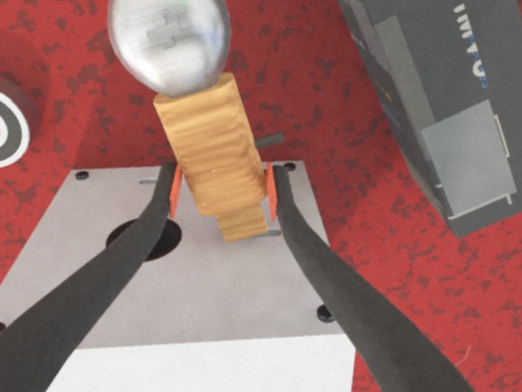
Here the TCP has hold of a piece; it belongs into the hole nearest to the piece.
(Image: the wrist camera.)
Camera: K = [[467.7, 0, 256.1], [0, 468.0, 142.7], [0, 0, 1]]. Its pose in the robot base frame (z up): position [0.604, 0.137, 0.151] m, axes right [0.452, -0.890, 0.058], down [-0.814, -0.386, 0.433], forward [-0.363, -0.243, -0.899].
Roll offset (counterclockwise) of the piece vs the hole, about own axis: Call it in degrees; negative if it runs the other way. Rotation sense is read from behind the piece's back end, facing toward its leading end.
-1
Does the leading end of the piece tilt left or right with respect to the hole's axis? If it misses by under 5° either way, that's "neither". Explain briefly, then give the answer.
Leading end at [247, 235]
50 mm back along its center line: [185, 65]
If it were straight, that would be at [241, 56]
The difference has a component of 56.7 px left
At about 4.38 px/mm, that's 56.7 / 4.38 = 12.9 mm
Its back end leans asin(12.9 / 50) = 15° that way, so its leading end points right
So: Right
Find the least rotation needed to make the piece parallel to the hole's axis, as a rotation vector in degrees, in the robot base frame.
[0, 0, -15]
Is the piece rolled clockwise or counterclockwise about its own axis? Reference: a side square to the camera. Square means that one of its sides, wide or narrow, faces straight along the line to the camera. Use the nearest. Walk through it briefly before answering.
Across its leading end, its midline runs from [226, 240] to [267, 229]
Square to the camera, that would run from [226, 242] to [267, 227]
So it's rolled about 11° clockwise
So: Clockwise
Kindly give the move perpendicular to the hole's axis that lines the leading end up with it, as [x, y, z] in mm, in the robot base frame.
[1.5, -2.8, -3.9]
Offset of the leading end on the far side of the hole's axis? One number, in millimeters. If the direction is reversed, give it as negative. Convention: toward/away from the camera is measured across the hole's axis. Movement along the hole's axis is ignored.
-4.0
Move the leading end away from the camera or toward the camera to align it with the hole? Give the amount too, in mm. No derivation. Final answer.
Away, 4.0 mm
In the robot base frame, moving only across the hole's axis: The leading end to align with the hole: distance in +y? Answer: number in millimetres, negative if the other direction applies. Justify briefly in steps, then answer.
Move right ≈ 3.1 mm, along [0.47, -0.88, 0.04]
Move away from the camera ≈ 4.0 mm, along [0.02, -0.03, -1.00]
y: 3.1 × -0.88 + 4.0 × -0.03 = -2.8 mm
So: -2.8
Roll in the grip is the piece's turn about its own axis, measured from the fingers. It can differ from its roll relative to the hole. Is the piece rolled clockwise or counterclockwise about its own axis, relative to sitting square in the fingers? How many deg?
0°
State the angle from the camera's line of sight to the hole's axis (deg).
53°
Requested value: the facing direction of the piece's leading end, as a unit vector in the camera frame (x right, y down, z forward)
[0.27, 0.86, 0.43]
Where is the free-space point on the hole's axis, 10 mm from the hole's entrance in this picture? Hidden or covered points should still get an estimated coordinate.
[257, 202]
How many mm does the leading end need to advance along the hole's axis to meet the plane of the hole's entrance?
2.2 mm
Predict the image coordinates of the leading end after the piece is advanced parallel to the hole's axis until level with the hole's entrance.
[247, 241]
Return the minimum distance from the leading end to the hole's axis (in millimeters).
5.0 mm
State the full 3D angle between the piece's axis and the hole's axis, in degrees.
15°
